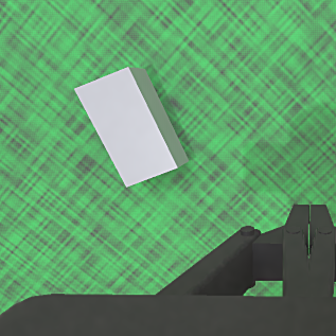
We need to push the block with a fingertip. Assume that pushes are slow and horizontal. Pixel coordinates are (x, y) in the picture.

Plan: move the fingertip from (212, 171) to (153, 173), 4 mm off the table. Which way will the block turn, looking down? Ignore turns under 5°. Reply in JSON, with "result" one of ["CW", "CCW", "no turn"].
{"result": "CW"}
